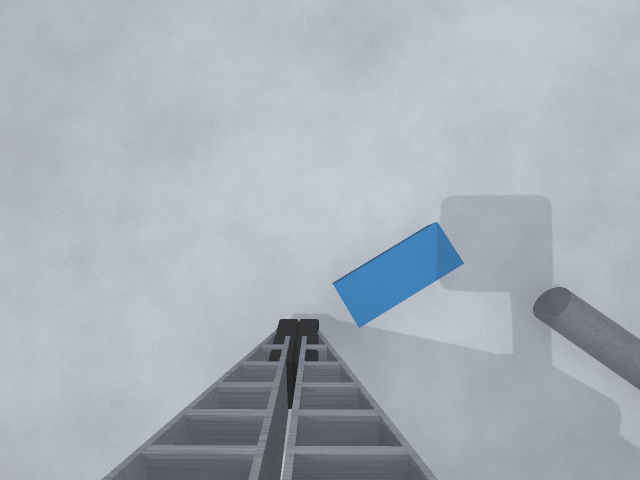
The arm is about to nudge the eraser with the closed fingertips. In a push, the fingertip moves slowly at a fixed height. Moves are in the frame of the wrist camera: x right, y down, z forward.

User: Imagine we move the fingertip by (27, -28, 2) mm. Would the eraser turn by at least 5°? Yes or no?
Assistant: Yes

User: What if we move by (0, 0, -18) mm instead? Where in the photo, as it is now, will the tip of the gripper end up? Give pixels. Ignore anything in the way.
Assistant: (296, 356)

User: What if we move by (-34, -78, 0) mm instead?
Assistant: (222, 161)

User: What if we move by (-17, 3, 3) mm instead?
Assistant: (261, 344)

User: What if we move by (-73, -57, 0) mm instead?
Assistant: (134, 209)
